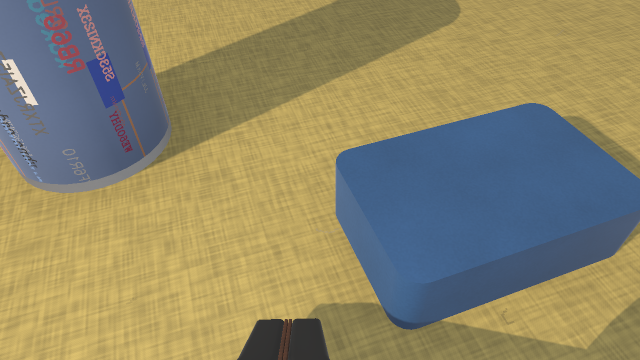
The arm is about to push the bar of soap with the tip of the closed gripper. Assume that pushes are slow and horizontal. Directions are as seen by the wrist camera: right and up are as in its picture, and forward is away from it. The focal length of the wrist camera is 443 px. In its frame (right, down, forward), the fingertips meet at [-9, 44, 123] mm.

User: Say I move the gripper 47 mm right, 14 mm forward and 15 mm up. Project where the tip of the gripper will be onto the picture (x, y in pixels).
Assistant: [443, 275]

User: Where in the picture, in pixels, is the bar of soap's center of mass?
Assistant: [478, 202]

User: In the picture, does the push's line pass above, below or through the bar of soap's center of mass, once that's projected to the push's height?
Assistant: Below it

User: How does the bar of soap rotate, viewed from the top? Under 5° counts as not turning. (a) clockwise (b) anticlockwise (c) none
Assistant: b
